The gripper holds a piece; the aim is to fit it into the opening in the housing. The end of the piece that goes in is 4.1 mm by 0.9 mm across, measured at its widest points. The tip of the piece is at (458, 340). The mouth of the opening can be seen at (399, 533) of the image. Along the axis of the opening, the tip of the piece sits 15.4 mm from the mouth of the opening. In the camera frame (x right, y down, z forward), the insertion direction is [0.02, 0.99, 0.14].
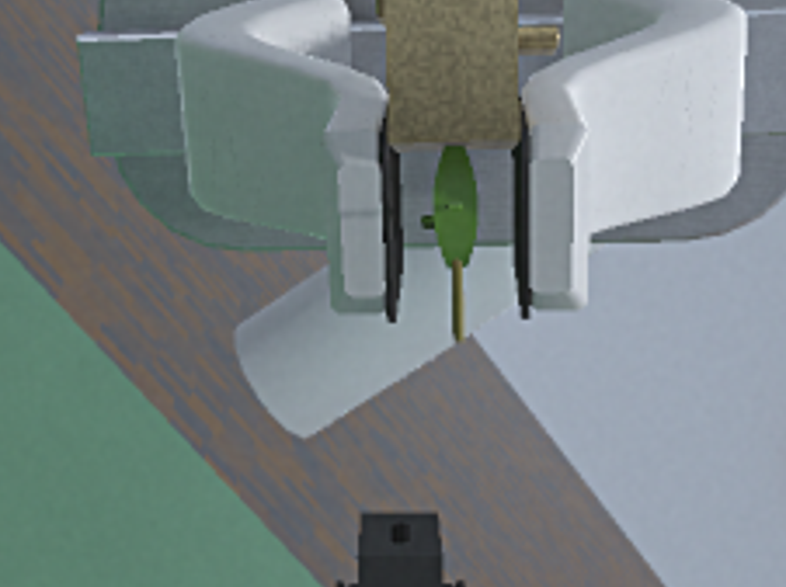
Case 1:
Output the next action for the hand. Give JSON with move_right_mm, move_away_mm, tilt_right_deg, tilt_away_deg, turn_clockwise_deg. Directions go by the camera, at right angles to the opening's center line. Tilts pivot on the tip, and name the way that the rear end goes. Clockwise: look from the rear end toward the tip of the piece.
{"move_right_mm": -5.0, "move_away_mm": -3.4, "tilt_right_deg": 1, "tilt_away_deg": -6, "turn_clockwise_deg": -3}

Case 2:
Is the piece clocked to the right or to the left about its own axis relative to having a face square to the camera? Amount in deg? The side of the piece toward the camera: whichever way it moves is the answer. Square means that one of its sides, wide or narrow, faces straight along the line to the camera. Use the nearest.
Hard to tell from this view: probably between 11.0° left and 22.0° right. A closer look or another angle would help.

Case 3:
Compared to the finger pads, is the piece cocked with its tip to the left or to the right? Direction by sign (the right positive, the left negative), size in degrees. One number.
0.0

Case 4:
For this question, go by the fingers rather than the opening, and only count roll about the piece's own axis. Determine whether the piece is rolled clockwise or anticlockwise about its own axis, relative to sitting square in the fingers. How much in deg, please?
Hard to tell from this view: probably between 5.0° clockwise and 28.0° anticlockwise. I'd look again from closer, or from another side.

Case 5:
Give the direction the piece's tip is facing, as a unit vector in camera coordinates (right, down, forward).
[0.03, 1.00, 0.04]

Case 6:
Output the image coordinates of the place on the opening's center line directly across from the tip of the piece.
(397, 349)

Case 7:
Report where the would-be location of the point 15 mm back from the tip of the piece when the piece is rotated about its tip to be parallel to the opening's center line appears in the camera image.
(458, 159)

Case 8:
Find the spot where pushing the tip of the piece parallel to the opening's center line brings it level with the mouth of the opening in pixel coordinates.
(459, 518)
